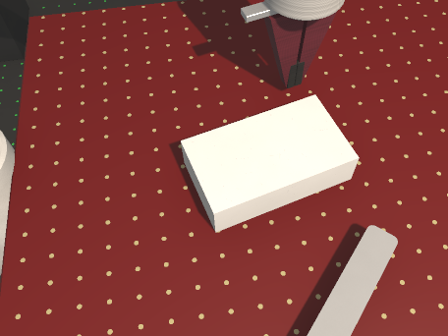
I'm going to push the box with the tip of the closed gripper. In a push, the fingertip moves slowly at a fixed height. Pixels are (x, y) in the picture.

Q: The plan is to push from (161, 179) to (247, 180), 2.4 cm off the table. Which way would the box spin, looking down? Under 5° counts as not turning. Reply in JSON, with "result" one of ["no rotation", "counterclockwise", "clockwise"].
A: {"result": "counterclockwise"}
